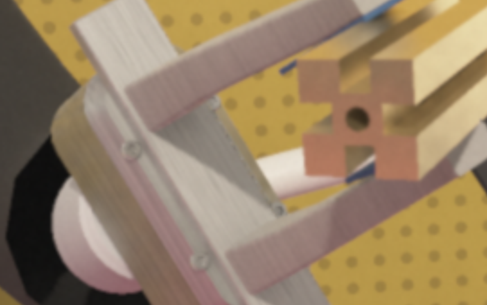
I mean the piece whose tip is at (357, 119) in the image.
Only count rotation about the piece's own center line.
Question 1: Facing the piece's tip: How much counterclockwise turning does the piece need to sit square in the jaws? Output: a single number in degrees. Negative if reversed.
+29
